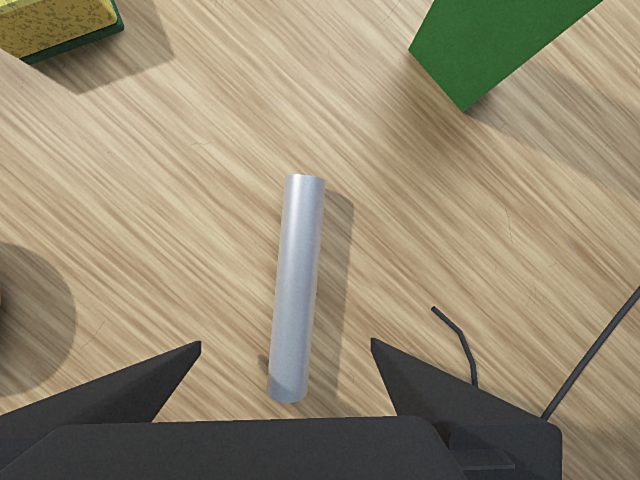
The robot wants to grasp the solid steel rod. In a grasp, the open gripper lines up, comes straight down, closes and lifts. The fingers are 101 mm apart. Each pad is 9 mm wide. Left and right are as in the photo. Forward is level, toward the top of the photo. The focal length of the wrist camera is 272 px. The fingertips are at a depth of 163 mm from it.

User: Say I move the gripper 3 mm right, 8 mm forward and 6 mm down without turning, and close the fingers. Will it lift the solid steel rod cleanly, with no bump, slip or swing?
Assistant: No

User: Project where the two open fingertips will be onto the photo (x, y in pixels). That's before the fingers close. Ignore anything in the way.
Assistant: (210, 330) and (373, 327)

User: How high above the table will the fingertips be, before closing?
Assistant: 24 mm
